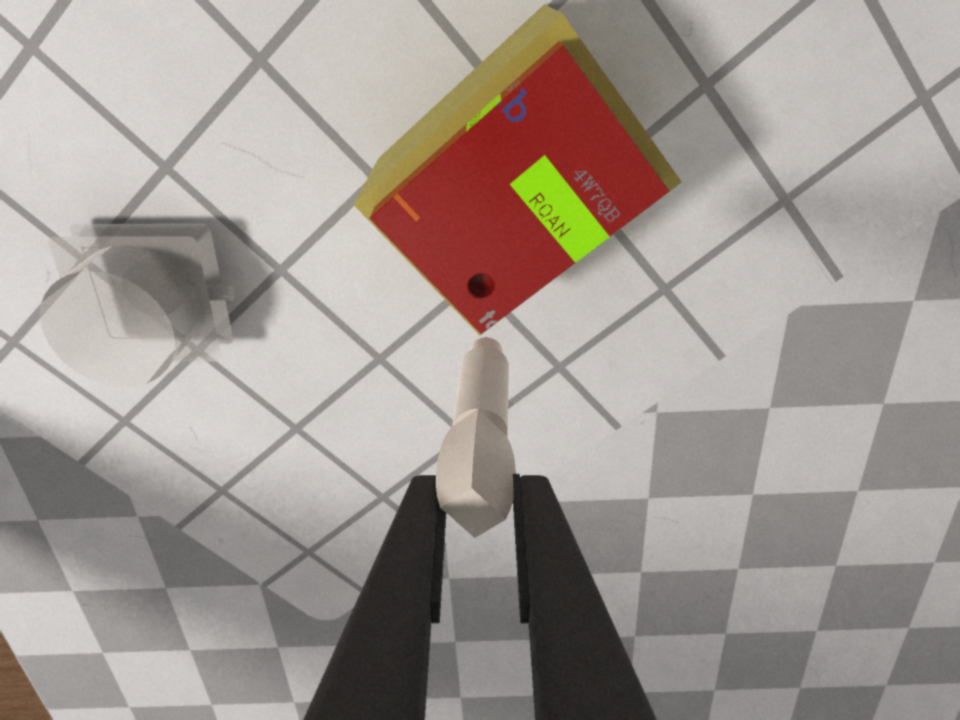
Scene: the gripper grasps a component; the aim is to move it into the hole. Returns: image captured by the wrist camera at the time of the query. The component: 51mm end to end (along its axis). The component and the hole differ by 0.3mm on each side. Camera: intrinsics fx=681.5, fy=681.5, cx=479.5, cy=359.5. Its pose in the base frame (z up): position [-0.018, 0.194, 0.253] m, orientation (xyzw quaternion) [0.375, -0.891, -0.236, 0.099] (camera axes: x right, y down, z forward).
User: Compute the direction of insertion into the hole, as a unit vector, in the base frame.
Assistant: [0.00, 0.00, -1.00]
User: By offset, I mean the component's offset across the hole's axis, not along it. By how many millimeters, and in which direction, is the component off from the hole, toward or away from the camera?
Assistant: 8.4 mm toward the camera
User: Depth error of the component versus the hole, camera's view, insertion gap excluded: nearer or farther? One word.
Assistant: nearer
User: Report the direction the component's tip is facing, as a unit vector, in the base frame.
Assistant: [-0.03, -0.04, -1.00]
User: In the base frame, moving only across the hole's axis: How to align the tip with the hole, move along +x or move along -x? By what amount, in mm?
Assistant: -x, 5.3 mm
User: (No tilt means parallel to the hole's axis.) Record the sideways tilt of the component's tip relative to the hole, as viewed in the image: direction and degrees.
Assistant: Right, 3°
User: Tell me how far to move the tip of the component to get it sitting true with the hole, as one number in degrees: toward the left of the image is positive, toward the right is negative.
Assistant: 3°
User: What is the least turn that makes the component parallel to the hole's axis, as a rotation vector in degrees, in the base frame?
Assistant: [2, -2, 0]
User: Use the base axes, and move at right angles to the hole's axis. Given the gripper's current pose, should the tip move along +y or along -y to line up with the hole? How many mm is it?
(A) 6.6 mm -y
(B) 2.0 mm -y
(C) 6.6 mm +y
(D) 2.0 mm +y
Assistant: C
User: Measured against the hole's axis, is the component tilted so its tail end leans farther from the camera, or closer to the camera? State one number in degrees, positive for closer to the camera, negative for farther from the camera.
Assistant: 0
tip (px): x=486, y=350
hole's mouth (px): x=481, y=286
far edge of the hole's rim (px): x=481, y=298
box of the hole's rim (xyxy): [468, 274, 494, 298]
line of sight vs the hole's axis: 24°
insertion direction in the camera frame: [0.00, -0.50, 0.87]
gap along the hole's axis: 54.3 mm
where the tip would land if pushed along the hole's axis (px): x=484, y=259
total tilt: 3°
